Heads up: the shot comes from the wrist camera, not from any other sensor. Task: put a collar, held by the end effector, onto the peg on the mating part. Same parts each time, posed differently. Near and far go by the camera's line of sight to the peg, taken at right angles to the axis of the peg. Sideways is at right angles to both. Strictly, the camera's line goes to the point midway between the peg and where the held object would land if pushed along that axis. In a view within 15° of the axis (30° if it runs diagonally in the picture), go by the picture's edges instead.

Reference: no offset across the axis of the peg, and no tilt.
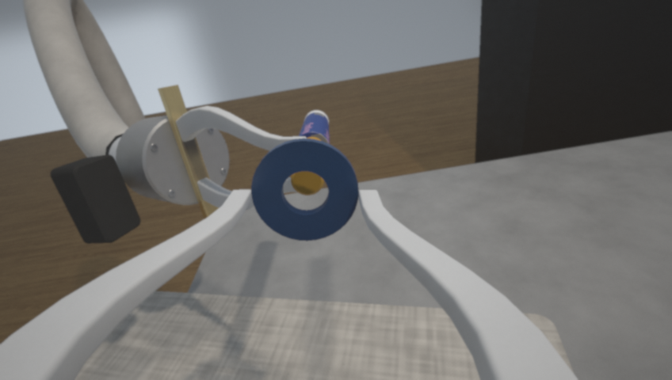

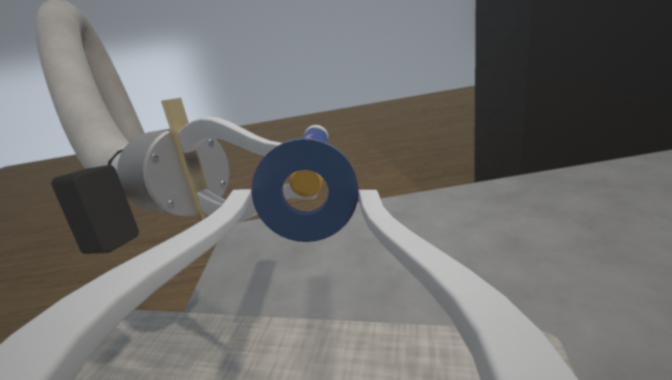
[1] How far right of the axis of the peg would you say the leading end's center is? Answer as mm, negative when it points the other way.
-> 0.7
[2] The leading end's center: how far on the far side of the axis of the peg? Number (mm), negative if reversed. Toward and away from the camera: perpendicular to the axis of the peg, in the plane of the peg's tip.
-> -0.2
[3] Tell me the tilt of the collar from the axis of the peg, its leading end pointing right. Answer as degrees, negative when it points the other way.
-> 0
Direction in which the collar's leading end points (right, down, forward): [-0.02, -0.27, 0.96]

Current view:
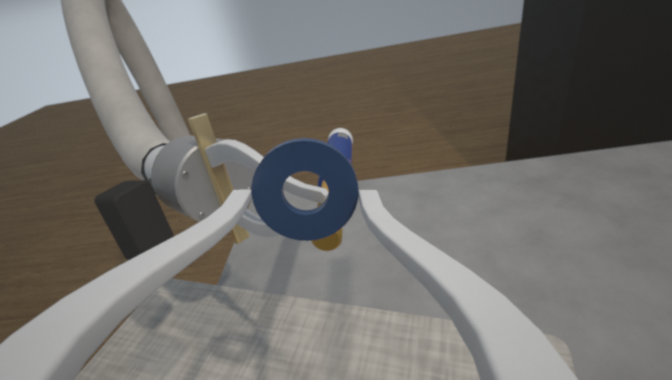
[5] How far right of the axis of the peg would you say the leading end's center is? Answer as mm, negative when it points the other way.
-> -13.7
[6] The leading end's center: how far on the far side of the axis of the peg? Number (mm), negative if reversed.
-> -28.2
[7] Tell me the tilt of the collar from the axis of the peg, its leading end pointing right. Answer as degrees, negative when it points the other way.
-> -3
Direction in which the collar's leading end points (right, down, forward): [-0.02, -0.35, 0.94]

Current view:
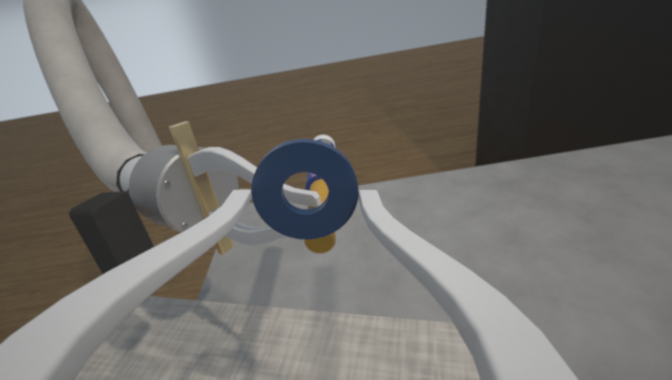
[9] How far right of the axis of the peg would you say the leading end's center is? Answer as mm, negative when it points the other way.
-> -8.1
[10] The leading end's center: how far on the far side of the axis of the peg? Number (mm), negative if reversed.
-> -30.6
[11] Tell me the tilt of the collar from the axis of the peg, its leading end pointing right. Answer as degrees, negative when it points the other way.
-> 0
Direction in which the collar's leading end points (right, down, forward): [-0.02, -0.40, 0.91]

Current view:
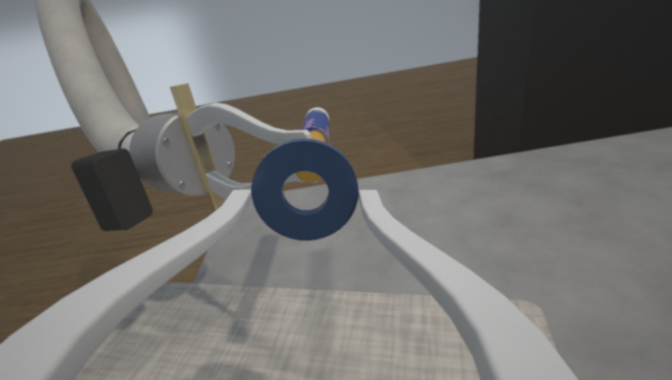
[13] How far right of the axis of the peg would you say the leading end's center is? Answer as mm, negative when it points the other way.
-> -0.1
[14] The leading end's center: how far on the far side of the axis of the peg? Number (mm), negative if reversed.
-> -0.2
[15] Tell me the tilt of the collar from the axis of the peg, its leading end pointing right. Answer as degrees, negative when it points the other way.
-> 0
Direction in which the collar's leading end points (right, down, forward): [-0.02, -0.35, 0.94]

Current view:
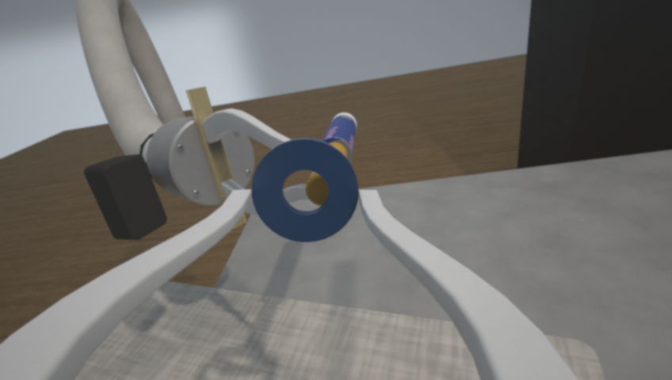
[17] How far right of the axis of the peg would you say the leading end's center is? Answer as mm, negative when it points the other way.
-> -7.0
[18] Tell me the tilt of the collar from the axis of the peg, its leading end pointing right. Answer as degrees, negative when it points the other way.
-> -3
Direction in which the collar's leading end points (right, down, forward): [-0.01, -0.26, 0.96]

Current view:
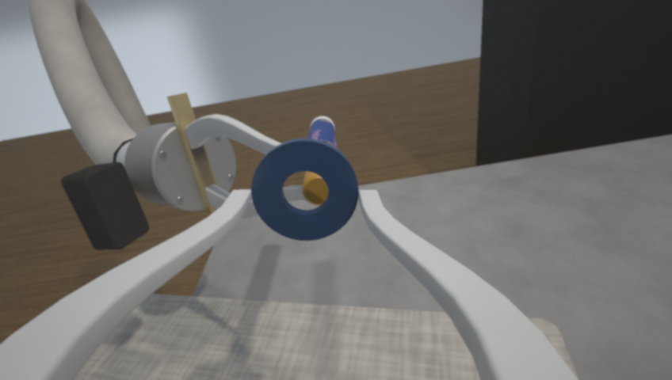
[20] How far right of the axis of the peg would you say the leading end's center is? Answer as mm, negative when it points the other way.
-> -5.7
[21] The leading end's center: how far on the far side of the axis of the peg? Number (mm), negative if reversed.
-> -4.6
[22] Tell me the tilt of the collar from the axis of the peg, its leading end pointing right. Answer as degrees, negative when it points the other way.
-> 0
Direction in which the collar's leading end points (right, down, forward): [-0.02, -0.35, 0.94]

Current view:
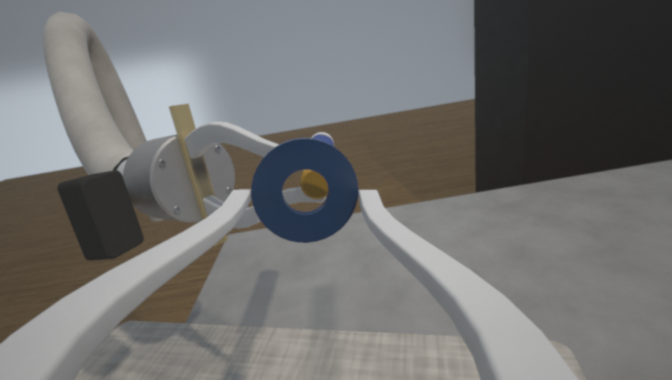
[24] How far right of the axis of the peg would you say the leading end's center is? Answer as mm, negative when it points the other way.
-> -4.7
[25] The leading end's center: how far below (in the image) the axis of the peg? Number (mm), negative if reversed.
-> 0.2
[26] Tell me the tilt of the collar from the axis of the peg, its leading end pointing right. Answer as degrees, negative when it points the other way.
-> -6
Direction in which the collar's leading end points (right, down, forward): [-0.12, -0.23, 0.97]
